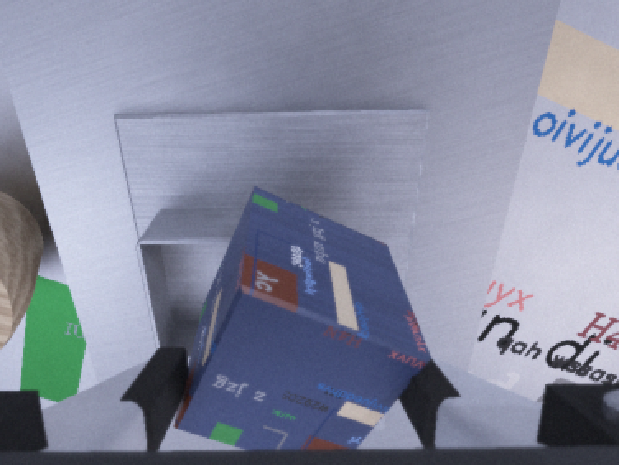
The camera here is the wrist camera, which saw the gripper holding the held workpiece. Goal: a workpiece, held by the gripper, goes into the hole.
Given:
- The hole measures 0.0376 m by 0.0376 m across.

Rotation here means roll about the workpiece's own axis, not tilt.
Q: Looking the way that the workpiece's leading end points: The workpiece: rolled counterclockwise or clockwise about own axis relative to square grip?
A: Clockwise
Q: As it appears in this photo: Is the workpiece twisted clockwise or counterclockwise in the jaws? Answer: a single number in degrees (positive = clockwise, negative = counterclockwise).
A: +26
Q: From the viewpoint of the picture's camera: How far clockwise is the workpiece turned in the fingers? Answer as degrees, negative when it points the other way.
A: +26
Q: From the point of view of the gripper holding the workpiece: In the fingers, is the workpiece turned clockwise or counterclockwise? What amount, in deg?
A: 26° clockwise
